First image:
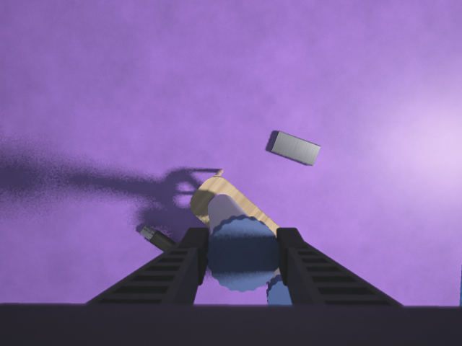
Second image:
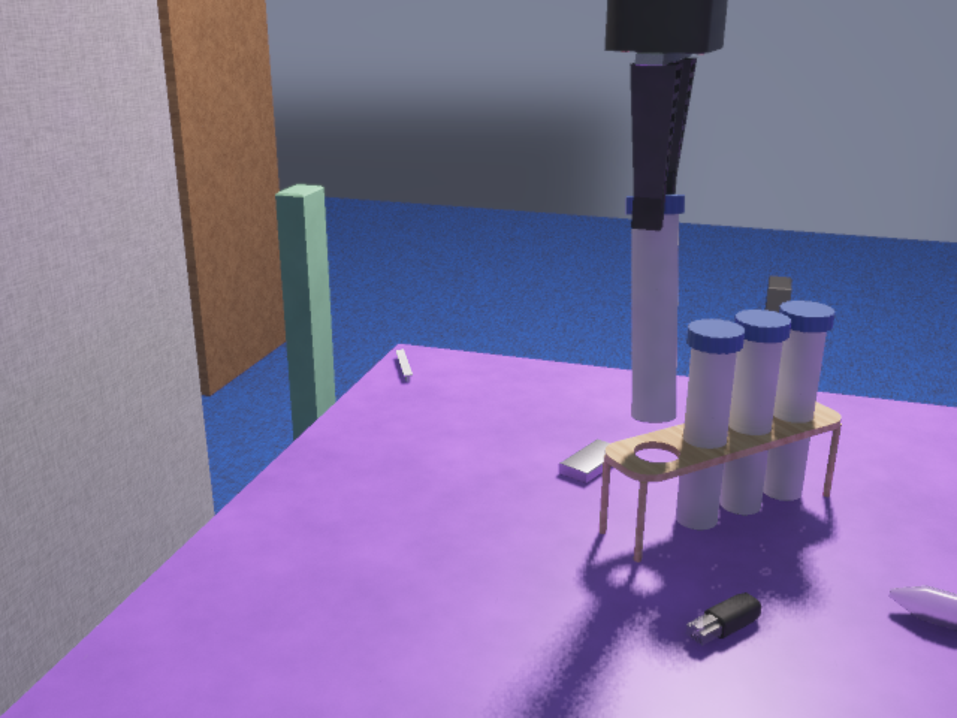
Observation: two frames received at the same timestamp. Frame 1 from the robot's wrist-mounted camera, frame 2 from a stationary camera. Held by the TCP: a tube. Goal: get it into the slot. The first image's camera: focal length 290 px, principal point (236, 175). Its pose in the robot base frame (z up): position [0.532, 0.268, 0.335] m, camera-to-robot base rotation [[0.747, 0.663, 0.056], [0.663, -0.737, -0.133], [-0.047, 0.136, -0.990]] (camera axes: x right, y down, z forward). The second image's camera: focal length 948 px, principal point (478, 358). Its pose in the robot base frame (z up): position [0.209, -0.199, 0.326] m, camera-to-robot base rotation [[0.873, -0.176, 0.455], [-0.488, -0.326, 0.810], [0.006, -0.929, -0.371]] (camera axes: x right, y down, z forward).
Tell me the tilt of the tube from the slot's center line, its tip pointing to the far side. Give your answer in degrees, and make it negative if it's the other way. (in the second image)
-10
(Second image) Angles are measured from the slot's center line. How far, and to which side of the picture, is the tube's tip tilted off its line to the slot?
4° to the right
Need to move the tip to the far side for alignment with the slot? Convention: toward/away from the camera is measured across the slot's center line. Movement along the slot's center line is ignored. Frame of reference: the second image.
No
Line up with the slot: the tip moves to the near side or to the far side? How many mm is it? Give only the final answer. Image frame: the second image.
Near side, 3.2 mm
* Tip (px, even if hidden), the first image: (222, 209)
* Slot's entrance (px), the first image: (221, 207)
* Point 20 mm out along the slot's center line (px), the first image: (219, 213)
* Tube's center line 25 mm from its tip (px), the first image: (224, 213)
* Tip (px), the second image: (653, 418)
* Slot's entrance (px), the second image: (656, 451)
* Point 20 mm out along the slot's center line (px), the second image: (659, 422)
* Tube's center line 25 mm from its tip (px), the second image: (654, 377)
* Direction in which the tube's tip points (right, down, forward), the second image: [0.03, 0.98, 0.19]
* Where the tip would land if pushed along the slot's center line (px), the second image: (651, 448)
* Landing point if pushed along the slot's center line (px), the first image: (224, 203)
